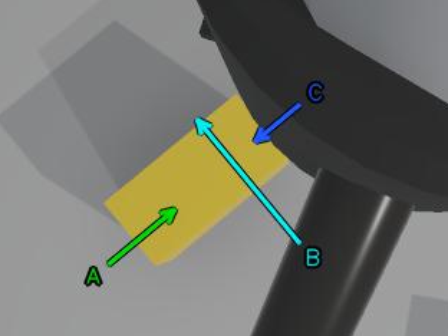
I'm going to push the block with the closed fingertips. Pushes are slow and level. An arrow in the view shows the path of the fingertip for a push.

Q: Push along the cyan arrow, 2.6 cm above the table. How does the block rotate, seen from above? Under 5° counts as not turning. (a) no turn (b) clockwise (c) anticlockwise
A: c
